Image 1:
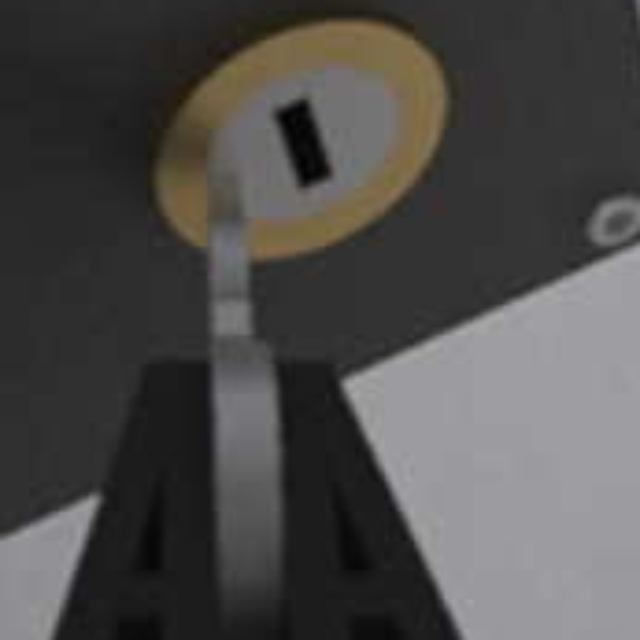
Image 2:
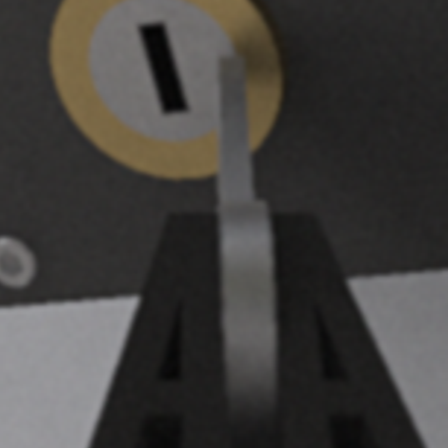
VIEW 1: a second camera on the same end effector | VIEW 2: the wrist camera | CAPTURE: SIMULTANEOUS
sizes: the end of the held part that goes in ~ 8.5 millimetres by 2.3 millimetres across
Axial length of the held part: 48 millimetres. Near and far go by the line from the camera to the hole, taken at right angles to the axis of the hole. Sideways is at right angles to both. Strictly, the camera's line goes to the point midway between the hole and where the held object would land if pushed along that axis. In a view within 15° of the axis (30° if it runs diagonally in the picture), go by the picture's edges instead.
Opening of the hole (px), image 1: (303, 144)
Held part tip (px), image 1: (223, 188)
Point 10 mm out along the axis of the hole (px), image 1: (358, 238)
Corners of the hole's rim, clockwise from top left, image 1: (271, 110), (307, 94), (334, 176), (299, 192)
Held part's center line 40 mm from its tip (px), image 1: (243, 596)
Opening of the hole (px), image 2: (163, 68)
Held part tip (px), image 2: (229, 78)
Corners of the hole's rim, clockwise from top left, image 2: (136, 24), (164, 20), (190, 111), (162, 114)
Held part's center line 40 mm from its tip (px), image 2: (245, 401)
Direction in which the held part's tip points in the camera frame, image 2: [0.00, -0.45, 0.89]
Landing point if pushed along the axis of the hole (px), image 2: (234, 70)
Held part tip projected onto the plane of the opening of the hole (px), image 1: (214, 172)
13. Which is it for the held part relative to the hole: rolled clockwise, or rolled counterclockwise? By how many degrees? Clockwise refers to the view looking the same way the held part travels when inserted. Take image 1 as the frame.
Clockwise, 17.5 degrees
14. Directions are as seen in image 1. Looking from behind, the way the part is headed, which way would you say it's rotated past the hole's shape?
Clockwise.
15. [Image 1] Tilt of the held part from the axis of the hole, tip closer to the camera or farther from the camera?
Farther
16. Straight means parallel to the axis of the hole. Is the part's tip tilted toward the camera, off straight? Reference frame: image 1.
No.
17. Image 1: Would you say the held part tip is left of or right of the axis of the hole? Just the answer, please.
Left
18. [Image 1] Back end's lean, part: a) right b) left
b
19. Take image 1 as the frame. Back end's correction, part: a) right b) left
a
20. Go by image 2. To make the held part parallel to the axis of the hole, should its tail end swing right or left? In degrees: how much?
Left, 18.4 degrees
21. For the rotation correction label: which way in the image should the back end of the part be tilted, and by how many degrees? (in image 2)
Left, 18.4°
